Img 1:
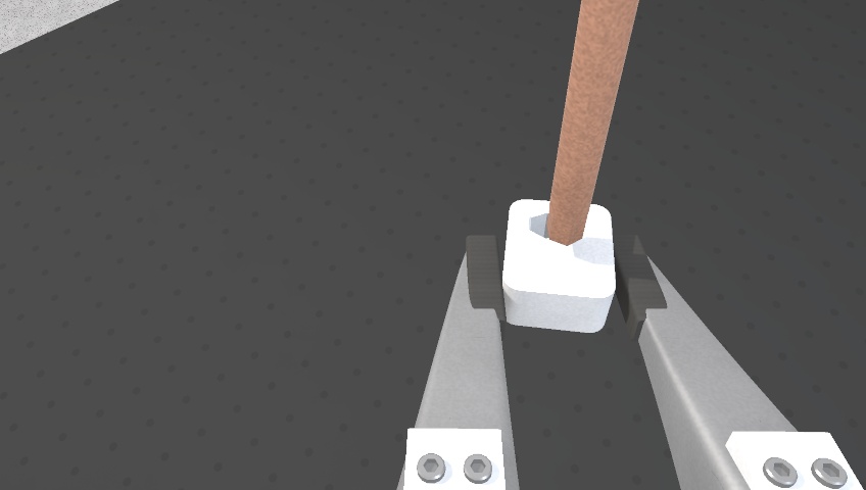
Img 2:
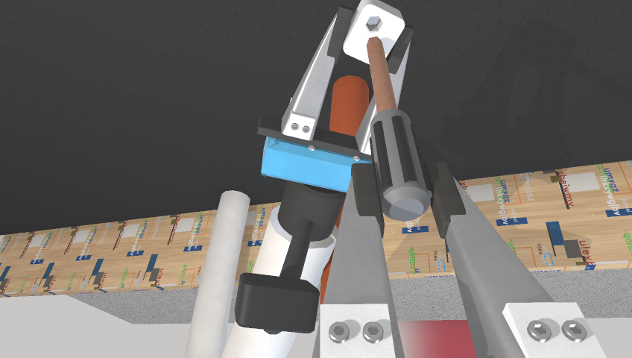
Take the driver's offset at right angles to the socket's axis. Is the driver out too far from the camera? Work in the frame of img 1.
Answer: No
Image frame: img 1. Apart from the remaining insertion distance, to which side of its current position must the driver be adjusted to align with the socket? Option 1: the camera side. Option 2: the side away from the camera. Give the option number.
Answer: 2
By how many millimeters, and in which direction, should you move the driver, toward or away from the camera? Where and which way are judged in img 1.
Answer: 8.2 mm away from the camera
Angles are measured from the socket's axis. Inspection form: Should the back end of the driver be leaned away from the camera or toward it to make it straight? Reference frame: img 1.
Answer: The back end should be leaned 1.6° away from the camera.
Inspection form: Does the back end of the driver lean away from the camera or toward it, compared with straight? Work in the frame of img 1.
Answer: The back end leans 1.6° toward the camera.
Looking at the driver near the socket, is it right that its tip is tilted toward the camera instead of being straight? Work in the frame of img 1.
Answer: No
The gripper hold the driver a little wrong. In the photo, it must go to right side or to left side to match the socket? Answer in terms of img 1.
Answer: Left side
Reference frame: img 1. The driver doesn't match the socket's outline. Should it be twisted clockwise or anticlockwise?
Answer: clockwise
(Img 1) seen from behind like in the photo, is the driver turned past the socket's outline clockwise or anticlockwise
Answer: anticlockwise
